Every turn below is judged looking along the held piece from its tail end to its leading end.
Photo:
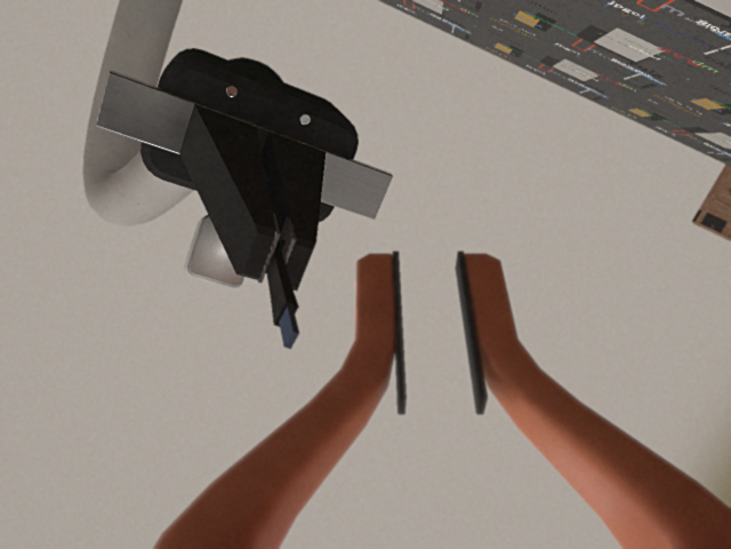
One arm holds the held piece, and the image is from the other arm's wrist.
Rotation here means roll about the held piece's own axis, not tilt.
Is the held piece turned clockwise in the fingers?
No
